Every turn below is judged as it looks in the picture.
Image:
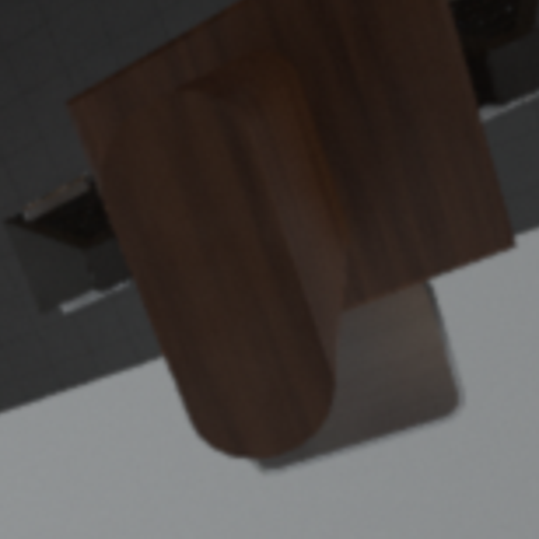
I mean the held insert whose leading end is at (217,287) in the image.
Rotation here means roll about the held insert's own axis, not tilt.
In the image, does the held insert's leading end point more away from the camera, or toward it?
toward

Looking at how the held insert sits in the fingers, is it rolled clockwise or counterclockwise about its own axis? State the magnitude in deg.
0.0°
